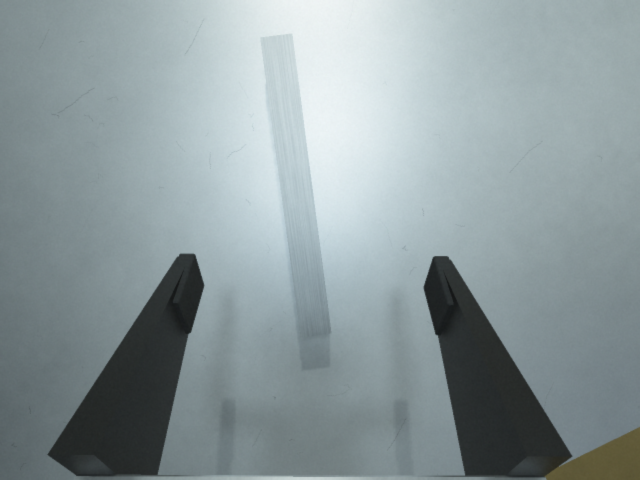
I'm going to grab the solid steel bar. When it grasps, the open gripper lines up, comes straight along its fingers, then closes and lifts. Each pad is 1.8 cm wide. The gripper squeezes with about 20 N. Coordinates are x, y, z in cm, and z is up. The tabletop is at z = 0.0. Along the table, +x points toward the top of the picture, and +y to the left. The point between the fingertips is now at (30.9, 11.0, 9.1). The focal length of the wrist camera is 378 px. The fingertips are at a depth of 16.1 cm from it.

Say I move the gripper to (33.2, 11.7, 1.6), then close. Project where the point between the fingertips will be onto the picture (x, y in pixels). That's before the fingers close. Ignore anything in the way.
(302, 217)

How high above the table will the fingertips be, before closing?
1.6 cm

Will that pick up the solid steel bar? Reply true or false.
true
